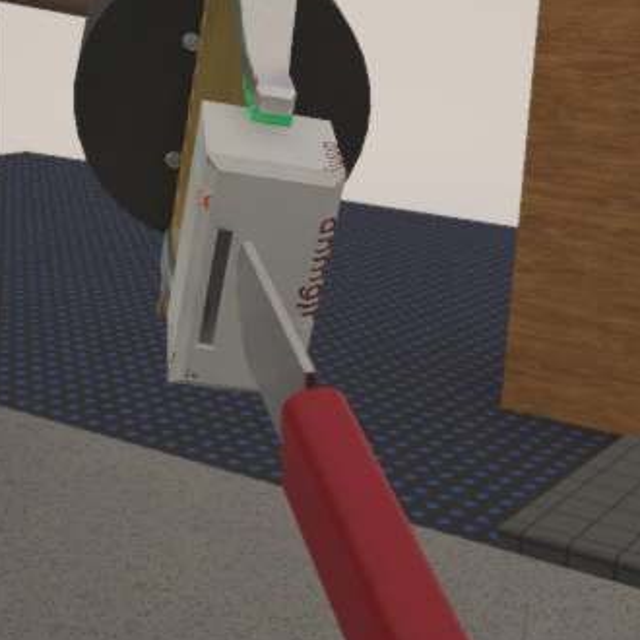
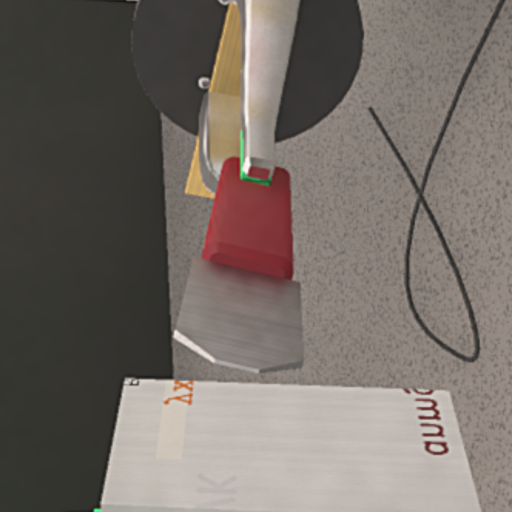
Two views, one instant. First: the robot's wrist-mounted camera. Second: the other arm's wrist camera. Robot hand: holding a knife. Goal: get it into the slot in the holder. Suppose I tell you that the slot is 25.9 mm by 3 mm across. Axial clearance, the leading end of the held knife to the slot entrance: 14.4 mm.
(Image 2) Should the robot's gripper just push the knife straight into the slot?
No. Tilt the knife's tail end 10° toward the viewer, pivoting on its leading end. Twist it 12° clockwise, as seen from its tail end. Move the knife 9.9 mm to the right and 1.9 mm toward the viewer. Then slide it straight in.

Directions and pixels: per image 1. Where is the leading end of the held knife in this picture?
[238, 280]

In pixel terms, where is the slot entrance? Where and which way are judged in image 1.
[215, 290]

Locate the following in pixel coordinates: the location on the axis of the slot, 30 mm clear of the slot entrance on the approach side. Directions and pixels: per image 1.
[221, 364]

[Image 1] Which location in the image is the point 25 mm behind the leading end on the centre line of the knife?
[270, 350]

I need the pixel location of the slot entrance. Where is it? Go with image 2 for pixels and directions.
[295, 406]

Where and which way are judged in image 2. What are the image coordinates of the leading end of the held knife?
[236, 366]

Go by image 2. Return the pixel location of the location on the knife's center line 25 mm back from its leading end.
[241, 315]

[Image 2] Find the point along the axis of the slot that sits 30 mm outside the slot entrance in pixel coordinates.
[290, 311]

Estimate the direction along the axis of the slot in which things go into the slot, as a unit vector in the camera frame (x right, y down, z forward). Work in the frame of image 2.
[-0.07, 0.47, -0.88]

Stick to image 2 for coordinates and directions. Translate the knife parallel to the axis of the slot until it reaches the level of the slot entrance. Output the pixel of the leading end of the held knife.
[235, 415]

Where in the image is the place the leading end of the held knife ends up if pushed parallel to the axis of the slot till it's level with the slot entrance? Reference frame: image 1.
[234, 247]
